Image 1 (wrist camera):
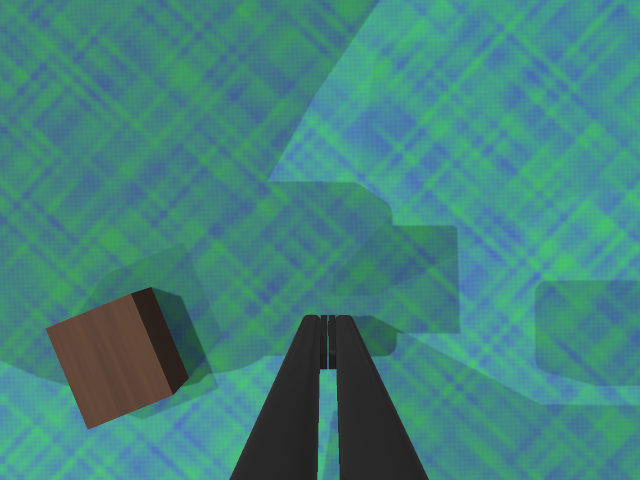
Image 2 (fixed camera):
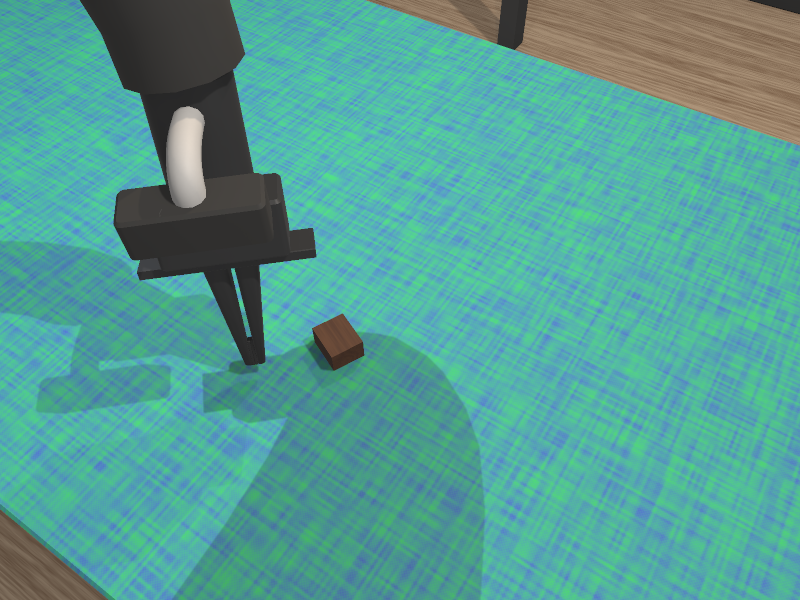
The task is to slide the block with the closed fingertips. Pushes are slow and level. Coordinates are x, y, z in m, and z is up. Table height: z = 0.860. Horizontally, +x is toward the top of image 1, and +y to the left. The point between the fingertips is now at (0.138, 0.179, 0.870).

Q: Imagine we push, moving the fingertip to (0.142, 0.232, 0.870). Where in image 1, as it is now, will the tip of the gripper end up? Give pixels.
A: (113, 304)

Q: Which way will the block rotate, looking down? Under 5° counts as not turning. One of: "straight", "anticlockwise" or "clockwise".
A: anticlockwise
